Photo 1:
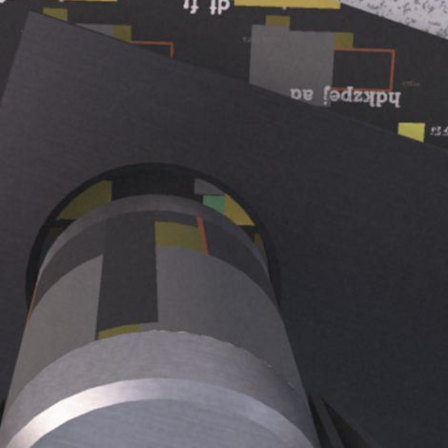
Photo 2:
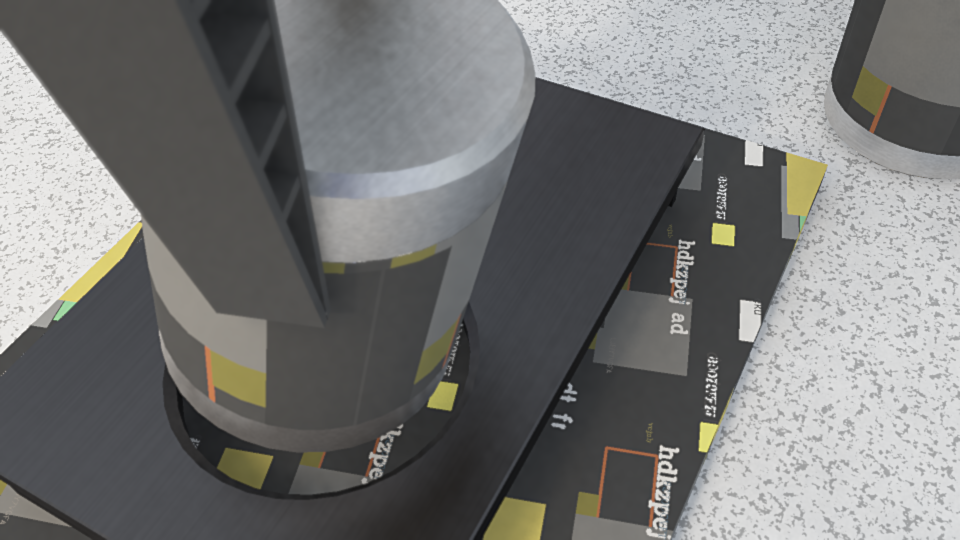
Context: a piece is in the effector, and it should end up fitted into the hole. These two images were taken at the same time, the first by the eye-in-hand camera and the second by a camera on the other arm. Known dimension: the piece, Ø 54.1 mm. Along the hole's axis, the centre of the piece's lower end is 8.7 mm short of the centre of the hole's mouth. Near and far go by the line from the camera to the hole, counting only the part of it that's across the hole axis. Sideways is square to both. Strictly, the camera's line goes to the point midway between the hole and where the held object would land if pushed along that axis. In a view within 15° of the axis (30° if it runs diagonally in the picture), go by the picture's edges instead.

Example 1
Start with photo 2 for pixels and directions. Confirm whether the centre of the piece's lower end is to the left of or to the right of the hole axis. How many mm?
Left, 0.5 mm
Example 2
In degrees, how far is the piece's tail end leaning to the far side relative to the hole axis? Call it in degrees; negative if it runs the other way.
-7
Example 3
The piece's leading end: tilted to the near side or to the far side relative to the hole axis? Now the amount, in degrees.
Far side, 7°
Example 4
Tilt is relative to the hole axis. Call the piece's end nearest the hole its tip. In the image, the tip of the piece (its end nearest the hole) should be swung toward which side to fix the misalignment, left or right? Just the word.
right
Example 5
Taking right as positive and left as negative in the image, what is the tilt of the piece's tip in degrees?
-12°
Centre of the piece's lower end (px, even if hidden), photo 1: [153, 297]
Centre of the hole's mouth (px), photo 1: [153, 289]
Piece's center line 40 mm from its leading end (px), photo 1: [156, 409]
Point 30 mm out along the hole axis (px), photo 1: [153, 330]
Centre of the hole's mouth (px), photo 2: [322, 352]
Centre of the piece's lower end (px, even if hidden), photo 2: [311, 326]
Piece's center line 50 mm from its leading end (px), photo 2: [327, 138]
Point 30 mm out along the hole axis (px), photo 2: [290, 253]
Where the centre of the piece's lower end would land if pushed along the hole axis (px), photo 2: [319, 352]
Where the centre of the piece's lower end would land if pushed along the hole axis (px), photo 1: [153, 287]
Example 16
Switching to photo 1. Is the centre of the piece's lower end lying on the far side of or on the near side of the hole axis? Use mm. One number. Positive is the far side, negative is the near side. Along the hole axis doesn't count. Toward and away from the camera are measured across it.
-0.5
